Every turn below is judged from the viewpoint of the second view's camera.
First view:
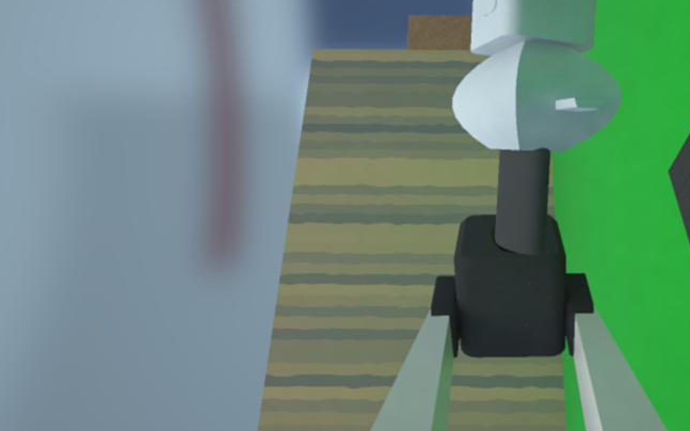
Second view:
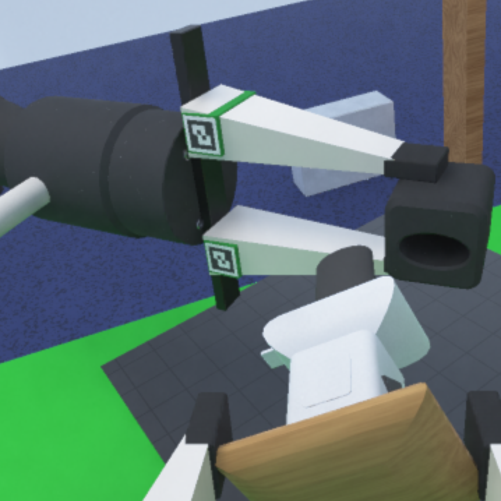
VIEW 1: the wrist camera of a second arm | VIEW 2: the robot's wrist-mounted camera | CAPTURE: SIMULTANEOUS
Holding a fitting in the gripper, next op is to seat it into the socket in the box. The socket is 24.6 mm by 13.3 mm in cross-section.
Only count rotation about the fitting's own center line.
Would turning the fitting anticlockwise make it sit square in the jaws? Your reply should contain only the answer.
no

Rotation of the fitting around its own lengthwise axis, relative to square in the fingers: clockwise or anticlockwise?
anticlockwise
